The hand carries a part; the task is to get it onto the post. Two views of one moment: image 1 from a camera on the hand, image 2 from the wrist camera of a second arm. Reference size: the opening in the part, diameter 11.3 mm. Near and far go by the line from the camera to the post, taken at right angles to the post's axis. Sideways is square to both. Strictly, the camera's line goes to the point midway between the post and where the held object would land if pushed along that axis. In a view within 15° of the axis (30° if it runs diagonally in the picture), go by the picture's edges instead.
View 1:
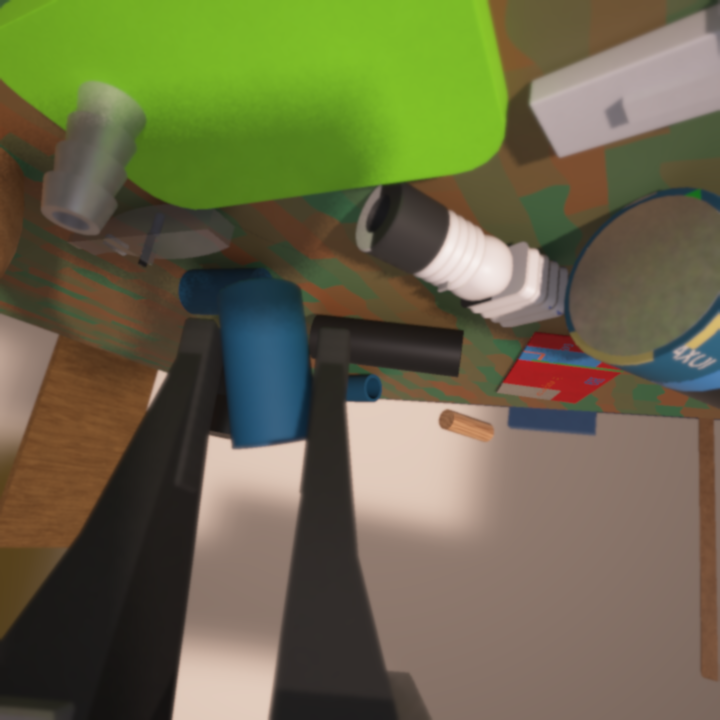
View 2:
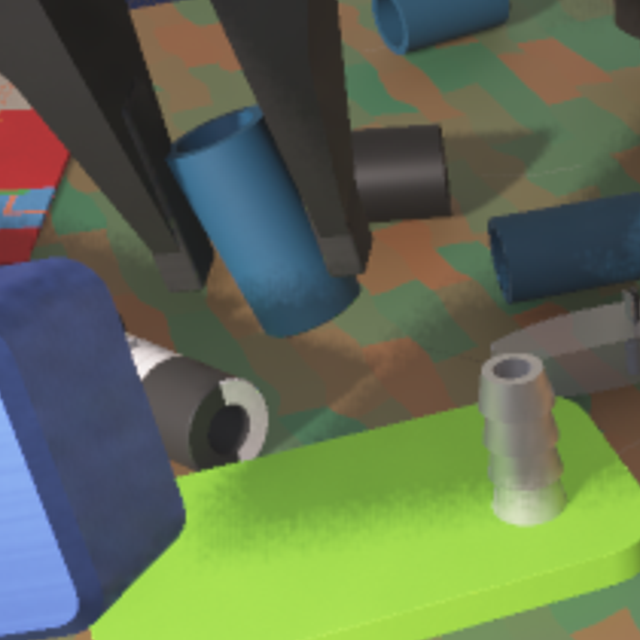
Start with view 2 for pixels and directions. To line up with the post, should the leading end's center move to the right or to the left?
right
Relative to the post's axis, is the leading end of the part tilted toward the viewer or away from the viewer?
toward
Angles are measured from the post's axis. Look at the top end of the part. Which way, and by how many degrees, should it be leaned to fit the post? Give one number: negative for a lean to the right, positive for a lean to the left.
-17.1°
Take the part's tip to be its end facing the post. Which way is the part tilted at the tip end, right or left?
Right
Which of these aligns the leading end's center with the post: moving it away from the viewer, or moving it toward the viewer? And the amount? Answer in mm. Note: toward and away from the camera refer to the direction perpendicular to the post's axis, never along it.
19 mm toward
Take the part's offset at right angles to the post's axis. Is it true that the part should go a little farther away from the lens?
No
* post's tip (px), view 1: (71, 221)
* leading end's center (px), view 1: (259, 293)
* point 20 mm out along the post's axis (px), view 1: (28, 337)
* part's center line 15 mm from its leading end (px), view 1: (269, 373)
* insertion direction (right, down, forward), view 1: [0.17, -0.95, 0.26]
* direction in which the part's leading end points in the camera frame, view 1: [-0.15, -0.97, 0.20]
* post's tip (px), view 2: (512, 368)
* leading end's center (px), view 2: (313, 310)
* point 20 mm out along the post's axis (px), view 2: (494, 234)
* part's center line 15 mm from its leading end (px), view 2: (260, 214)
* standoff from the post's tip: 2 mm
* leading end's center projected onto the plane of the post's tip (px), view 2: (316, 325)
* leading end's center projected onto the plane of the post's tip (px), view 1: (262, 281)
